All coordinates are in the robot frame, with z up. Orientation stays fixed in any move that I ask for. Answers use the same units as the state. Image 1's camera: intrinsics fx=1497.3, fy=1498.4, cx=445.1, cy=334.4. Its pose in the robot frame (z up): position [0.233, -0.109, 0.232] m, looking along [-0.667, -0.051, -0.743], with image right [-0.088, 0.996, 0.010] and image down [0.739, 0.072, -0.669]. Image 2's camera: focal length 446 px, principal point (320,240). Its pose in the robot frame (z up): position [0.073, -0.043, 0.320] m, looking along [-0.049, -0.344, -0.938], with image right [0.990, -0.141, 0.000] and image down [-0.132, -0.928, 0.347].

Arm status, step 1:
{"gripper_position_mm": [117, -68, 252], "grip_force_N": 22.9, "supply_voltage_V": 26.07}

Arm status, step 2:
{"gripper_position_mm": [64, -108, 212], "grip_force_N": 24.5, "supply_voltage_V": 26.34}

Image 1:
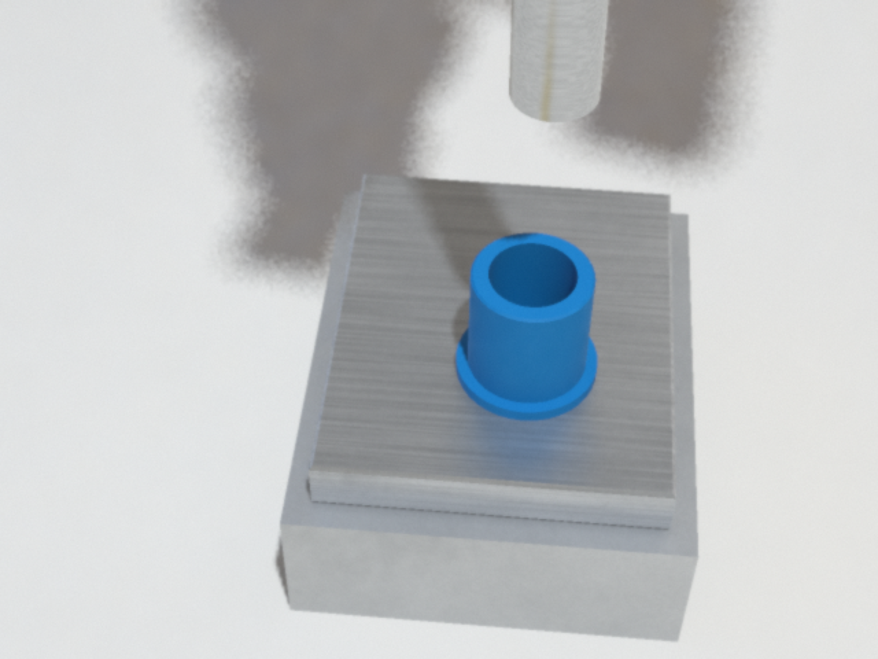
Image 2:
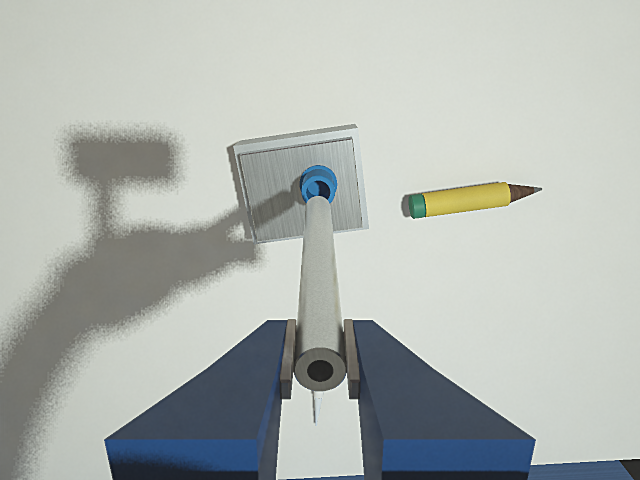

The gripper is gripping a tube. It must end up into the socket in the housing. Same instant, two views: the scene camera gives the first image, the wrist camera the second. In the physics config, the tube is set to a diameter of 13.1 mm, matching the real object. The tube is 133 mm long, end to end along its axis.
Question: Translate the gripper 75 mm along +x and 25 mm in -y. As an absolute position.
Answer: [139, -133, 212]
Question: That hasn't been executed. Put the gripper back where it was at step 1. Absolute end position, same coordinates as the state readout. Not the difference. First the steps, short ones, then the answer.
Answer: Now at [64, -108, 212]
Move by [53, 40, 40]
x: 64 + 53 = 117
y: -108 + 40 = -68
z: 212 + 40 = 252
Final answer: [117, -68, 252]
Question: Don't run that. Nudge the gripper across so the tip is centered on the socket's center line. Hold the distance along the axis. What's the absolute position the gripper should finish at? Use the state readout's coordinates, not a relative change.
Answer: [64, -109, 212]
